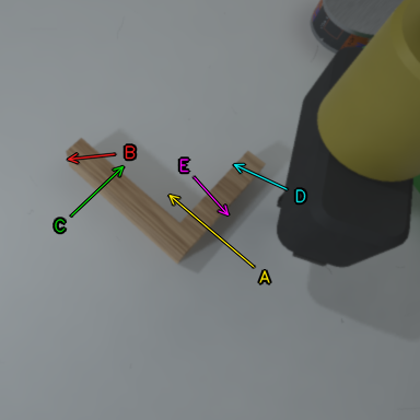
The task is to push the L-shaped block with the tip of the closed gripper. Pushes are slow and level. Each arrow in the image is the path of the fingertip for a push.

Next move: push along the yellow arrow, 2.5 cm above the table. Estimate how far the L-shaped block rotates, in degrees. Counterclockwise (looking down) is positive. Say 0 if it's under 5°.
0
